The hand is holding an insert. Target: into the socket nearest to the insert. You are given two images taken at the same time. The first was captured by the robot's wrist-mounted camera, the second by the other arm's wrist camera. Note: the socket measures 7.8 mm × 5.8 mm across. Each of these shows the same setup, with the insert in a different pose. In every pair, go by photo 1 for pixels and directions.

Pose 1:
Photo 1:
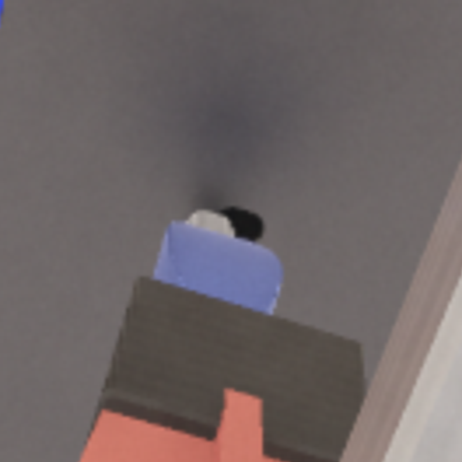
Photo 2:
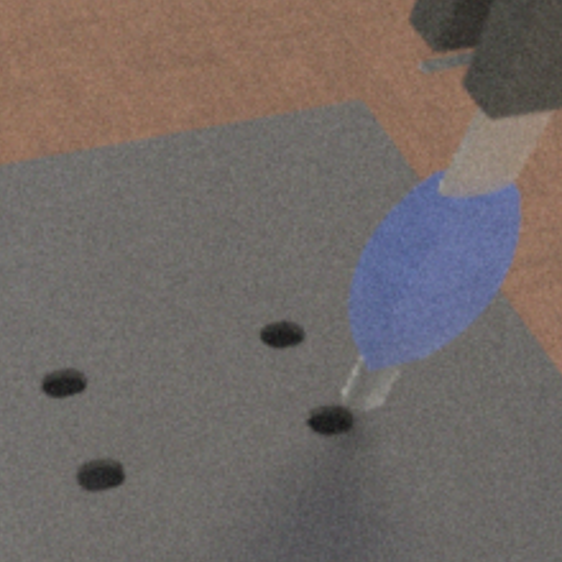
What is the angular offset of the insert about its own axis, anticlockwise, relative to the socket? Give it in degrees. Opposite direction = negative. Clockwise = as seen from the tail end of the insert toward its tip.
0
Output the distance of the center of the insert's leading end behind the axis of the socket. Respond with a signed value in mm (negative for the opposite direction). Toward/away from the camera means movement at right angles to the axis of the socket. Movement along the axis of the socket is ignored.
-1.0
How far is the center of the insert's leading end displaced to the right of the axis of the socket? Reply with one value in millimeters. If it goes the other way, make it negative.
-4.4
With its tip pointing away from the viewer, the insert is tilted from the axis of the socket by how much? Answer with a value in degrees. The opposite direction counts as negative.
8
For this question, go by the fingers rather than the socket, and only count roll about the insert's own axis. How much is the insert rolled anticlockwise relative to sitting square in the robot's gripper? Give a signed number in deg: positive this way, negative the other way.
0
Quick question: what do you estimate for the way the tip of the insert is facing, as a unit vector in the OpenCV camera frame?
[-0.10, -0.35, 0.93]

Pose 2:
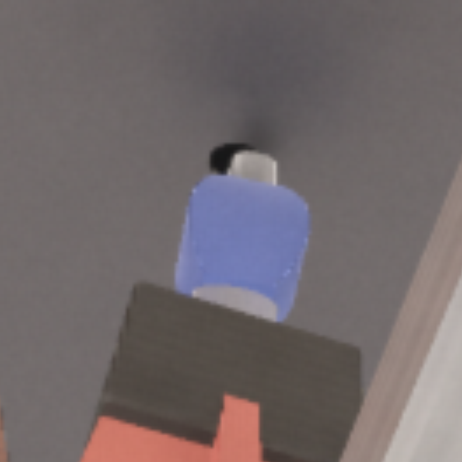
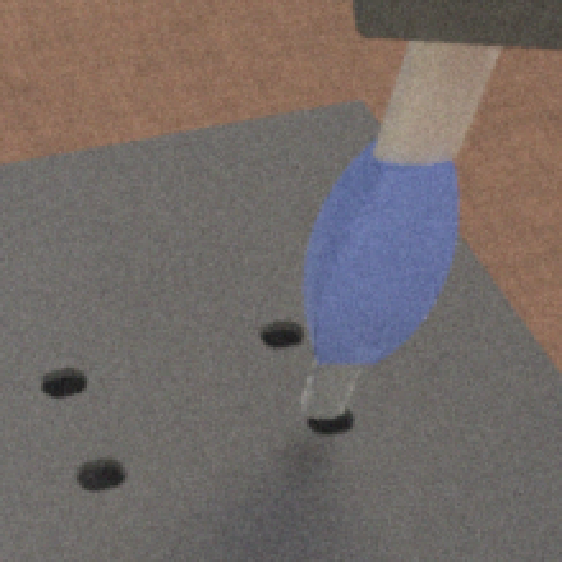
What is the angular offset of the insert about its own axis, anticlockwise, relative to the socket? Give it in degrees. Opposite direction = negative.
-14
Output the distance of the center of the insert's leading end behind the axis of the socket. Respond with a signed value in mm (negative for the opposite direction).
-1.6
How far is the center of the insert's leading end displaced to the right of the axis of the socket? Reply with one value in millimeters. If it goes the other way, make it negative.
3.0
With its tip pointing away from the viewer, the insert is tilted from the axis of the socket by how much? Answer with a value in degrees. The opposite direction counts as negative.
1
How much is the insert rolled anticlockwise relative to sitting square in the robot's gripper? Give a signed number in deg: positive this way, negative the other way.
6
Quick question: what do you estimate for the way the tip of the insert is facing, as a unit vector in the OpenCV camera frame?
[0.00, -0.47, 0.88]

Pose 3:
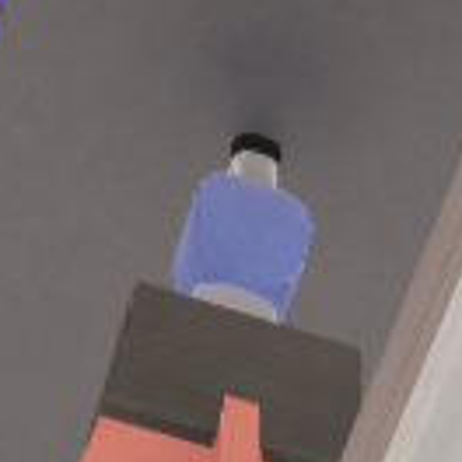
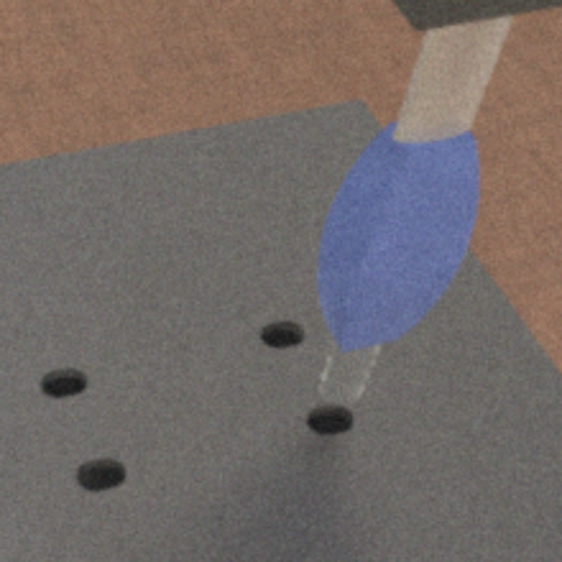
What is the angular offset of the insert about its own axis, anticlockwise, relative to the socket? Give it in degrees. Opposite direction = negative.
0
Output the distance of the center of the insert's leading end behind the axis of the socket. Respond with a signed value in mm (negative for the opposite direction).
0.0
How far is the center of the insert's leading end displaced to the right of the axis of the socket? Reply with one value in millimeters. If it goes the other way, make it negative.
0.0
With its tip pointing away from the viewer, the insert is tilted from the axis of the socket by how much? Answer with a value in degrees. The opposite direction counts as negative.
0
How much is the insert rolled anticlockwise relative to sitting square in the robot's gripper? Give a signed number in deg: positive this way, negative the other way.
0
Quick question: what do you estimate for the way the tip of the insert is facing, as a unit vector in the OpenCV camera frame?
[0.00, -0.47, 0.88]
